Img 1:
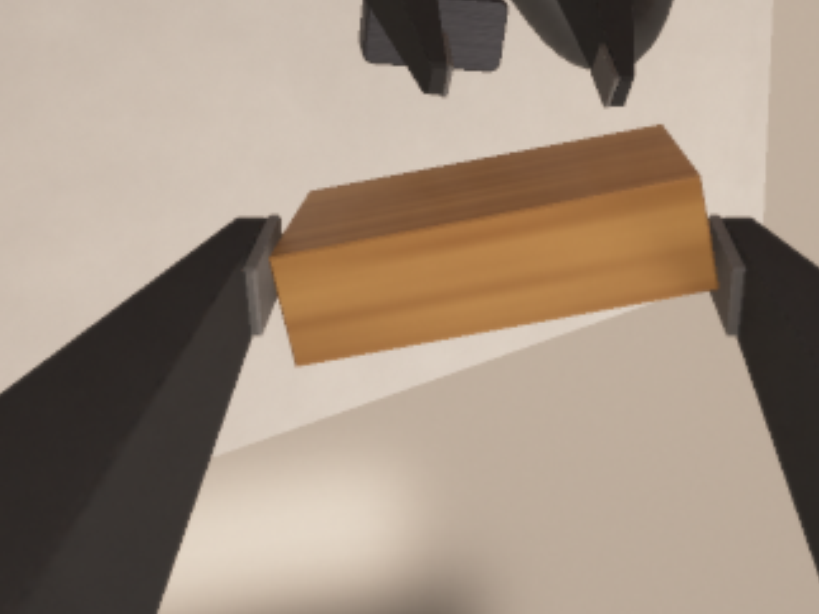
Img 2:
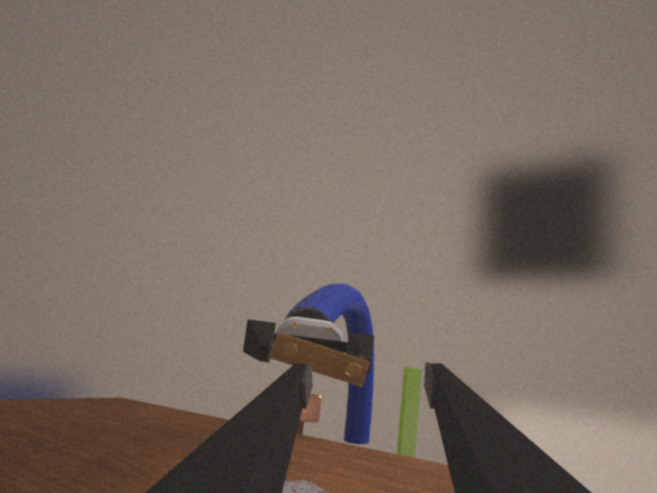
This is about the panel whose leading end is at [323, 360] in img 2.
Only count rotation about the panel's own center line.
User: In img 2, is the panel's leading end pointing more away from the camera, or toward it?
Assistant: Toward
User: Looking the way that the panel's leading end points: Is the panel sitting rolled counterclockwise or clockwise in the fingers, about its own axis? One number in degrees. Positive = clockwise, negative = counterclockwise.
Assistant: -11
